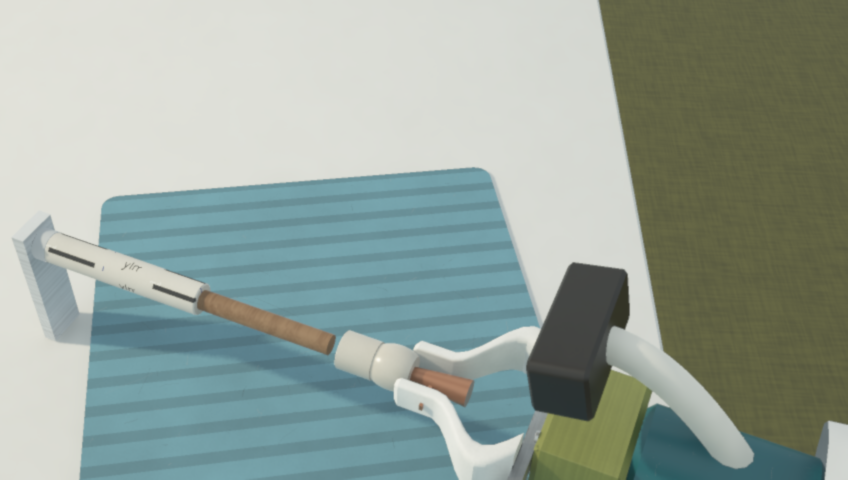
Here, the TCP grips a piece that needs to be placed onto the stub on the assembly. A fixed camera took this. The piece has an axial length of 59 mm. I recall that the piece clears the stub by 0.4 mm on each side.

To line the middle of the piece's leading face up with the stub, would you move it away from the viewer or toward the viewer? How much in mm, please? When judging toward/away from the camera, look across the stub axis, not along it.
0.0 mm
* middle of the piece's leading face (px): [343, 349]
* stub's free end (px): [331, 345]
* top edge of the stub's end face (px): [334, 334]
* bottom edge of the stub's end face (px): [327, 355]
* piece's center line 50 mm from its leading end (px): [449, 386]
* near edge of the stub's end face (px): [328, 343]
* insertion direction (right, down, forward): [-0.92, -0.29, 0.25]
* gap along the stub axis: 5.8 mm
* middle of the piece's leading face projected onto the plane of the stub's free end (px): [331, 345]
